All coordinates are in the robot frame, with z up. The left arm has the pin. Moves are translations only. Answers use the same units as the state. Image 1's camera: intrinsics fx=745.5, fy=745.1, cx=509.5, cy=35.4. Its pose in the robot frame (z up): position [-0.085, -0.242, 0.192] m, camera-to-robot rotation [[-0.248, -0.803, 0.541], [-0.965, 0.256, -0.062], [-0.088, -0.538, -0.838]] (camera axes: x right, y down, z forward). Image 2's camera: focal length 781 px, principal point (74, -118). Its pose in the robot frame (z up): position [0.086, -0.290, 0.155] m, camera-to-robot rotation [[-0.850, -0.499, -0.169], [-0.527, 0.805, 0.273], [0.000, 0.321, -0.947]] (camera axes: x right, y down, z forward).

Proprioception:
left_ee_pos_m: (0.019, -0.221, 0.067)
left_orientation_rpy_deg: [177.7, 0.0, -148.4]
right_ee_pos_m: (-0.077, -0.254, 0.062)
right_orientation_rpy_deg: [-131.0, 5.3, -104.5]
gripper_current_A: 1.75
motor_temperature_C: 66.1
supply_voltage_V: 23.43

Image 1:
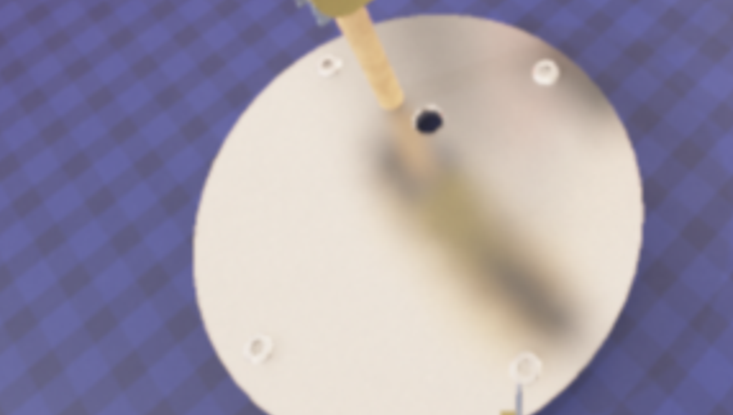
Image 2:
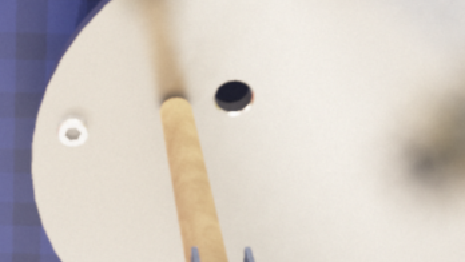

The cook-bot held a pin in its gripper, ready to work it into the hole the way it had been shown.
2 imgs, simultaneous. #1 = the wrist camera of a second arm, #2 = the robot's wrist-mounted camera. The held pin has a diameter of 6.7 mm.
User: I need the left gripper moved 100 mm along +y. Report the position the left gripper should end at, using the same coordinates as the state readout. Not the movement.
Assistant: (0.019, -0.121, 0.067)

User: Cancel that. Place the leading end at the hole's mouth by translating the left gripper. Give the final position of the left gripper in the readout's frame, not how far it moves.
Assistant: (0.010, -0.229, 0.066)
